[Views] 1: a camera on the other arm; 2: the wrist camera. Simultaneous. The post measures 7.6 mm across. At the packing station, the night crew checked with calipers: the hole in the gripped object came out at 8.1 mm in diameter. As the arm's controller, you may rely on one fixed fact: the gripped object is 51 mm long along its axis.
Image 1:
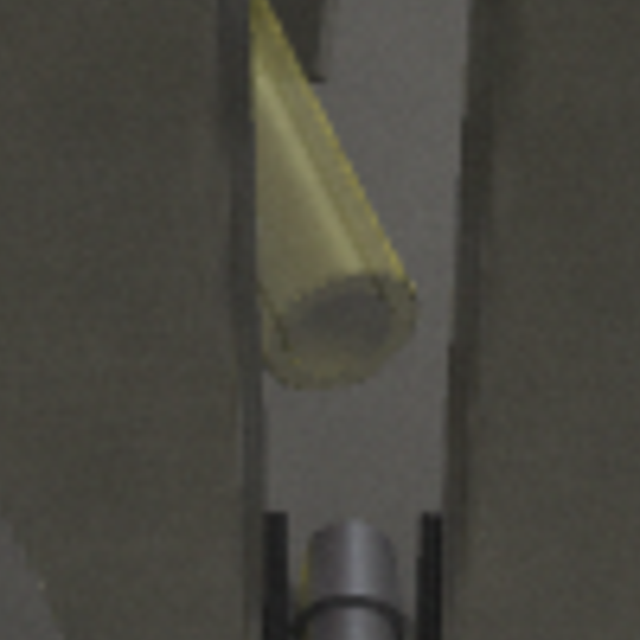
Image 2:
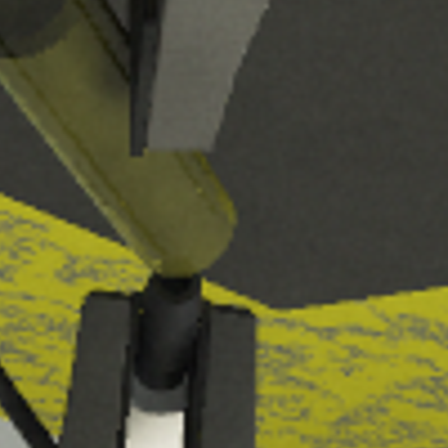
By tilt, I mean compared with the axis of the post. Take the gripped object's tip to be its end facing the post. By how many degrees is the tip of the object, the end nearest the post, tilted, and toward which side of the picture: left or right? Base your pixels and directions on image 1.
19° to the right
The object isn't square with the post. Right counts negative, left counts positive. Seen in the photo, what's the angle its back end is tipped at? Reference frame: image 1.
19°
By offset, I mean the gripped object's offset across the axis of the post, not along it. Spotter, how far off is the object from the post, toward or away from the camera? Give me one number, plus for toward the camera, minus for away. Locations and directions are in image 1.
+1.4 mm
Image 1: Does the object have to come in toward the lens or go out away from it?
out
